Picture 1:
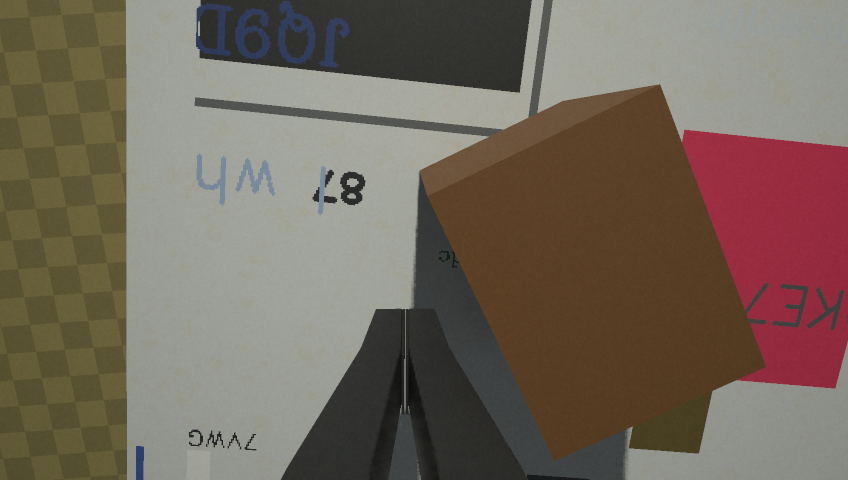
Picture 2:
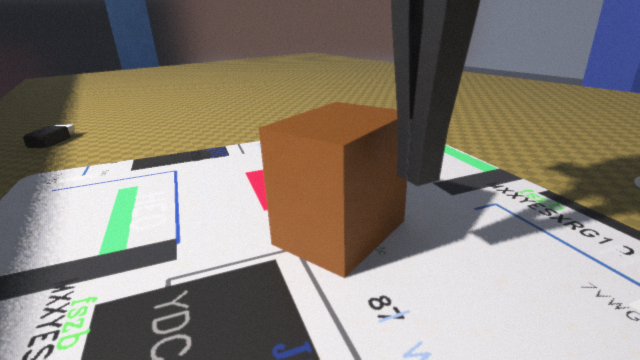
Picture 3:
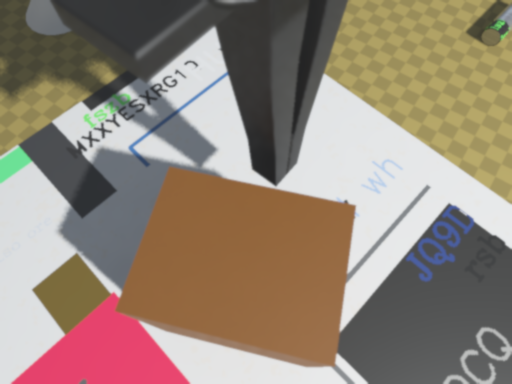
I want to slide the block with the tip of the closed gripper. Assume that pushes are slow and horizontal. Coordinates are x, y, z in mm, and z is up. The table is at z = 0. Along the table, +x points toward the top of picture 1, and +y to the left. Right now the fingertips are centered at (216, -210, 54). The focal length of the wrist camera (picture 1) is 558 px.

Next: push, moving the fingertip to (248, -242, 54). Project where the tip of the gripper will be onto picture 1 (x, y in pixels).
(521, 220)

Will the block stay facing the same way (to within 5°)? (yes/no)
no
